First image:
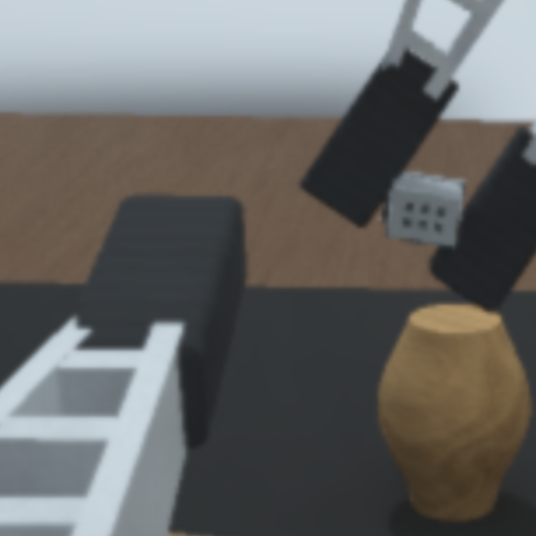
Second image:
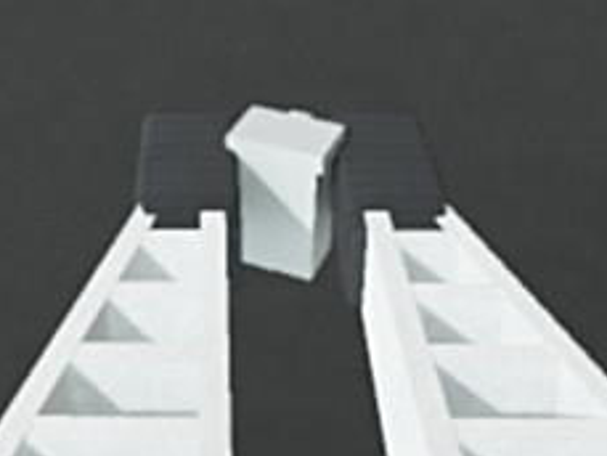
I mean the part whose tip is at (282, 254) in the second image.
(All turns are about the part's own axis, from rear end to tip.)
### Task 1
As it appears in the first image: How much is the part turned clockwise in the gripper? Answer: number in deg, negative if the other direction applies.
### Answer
-24
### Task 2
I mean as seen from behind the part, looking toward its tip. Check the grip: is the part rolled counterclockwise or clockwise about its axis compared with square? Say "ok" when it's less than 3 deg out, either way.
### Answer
Clockwise
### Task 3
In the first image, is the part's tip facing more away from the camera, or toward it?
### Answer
Toward
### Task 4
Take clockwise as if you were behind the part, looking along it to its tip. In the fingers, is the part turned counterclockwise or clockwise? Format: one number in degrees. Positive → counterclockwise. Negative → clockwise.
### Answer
-24
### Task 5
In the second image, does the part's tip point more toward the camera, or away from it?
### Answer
Away
